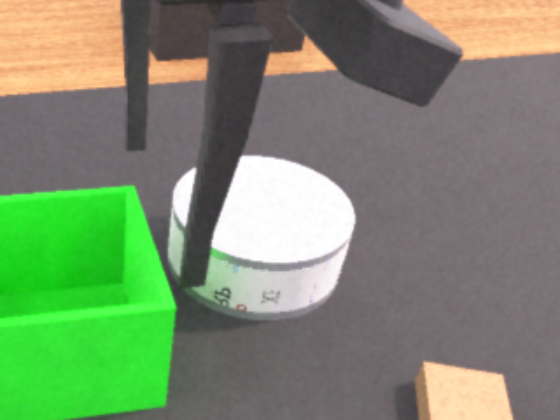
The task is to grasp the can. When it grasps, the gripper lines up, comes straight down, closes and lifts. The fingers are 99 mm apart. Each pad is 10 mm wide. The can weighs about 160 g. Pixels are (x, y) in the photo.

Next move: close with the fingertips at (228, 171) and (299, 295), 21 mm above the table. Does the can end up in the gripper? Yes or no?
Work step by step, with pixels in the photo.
Way in: clear.
The fingers overlap it by 14 mm from their tips.
Width at the pads: 84 mm
Once gripped, the pads press on it head-on.
Weight: about 160 g
Center of mass: (257, 233), 1 mm horizontally from the middle of where it's gripped
The pads can hold that.
Answer: Yes
